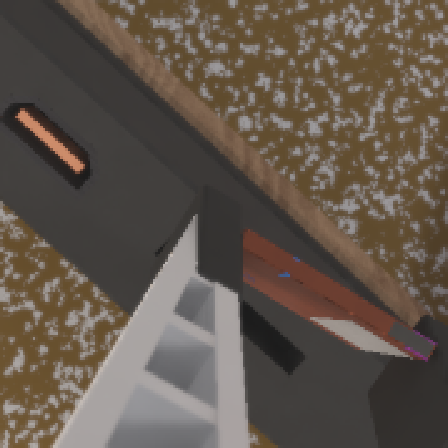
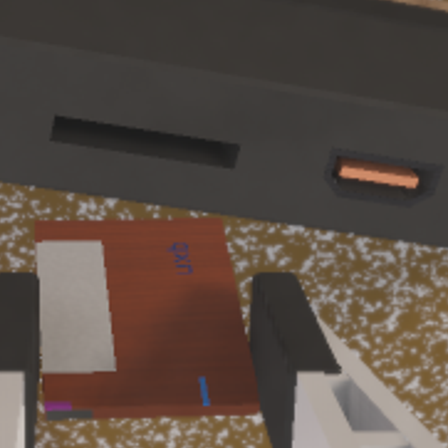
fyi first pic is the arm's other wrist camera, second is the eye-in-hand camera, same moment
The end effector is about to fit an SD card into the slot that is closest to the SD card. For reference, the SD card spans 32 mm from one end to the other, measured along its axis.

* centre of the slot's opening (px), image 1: [231, 305]
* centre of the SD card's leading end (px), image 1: [281, 294]
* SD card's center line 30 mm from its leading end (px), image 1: [334, 295]
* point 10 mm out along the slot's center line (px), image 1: [230, 322]
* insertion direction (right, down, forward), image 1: [0.01, -0.21, 0.98]
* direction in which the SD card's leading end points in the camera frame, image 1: [-0.15, 0.00, 0.99]
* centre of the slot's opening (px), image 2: [146, 142]
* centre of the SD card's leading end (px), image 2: [127, 224]
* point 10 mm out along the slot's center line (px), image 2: [157, 172]
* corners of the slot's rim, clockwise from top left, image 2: [54, 115], [241, 144], [234, 169], [49, 140]
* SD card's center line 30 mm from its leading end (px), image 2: [151, 399]
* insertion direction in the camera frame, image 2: [-0.09, -0.49, 0.87]
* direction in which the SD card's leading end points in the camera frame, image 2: [-0.06, -0.70, 0.71]
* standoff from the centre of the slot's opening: 10.7 mm
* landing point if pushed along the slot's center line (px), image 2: [117, 190]
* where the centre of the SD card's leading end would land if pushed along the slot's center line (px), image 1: [279, 278]

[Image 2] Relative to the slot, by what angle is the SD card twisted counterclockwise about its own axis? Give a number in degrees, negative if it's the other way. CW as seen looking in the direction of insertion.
+11

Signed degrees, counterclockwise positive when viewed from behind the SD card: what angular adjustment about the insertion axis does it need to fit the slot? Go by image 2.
-11

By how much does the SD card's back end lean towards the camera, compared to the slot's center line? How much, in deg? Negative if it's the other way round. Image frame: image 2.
-14

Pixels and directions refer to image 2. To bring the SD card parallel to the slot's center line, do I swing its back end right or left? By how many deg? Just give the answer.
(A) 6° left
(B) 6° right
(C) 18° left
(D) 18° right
B

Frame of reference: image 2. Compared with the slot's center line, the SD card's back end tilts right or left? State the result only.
left

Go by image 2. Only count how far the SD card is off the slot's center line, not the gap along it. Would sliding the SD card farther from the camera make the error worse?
Yes

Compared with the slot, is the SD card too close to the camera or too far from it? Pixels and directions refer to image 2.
Too far

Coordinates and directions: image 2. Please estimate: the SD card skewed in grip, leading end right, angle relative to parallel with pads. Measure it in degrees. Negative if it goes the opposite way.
-3

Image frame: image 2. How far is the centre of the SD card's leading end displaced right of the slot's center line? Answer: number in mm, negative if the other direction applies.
-5.6

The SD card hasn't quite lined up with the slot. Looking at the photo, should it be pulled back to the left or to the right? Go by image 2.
It should be pulled back to the right.
